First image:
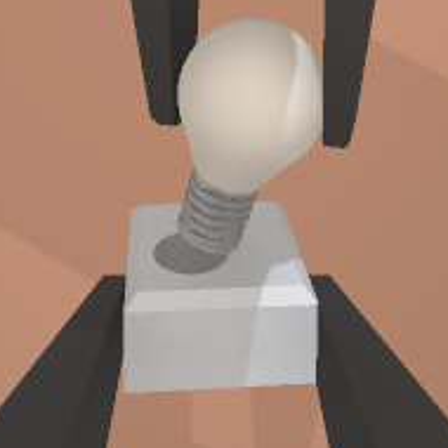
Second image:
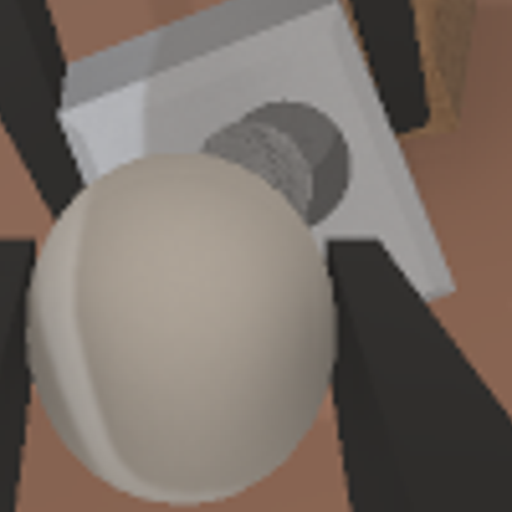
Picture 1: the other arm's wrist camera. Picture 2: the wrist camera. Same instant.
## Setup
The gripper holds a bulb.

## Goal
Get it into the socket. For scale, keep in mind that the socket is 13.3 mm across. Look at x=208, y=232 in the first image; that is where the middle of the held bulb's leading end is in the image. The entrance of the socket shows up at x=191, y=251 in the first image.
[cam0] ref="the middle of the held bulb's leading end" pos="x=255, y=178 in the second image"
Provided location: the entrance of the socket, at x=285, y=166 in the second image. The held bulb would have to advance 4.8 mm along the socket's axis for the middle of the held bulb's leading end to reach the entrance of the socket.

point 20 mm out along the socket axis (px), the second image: x=304, y=264
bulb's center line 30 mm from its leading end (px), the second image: x=169, y=340
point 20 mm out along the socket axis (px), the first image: x=191, y=144
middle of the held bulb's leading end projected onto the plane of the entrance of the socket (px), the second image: x=252, y=157
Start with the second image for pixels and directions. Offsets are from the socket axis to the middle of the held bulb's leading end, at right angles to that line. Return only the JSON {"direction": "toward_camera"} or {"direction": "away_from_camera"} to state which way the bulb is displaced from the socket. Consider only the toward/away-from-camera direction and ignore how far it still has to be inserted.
{"direction": "toward_camera"}
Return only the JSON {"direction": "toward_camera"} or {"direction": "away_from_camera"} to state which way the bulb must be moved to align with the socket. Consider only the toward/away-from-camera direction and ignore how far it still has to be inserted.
{"direction": "away_from_camera"}
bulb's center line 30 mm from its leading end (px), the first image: x=258, y=77
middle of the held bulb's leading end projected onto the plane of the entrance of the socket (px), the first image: x=207, y=257
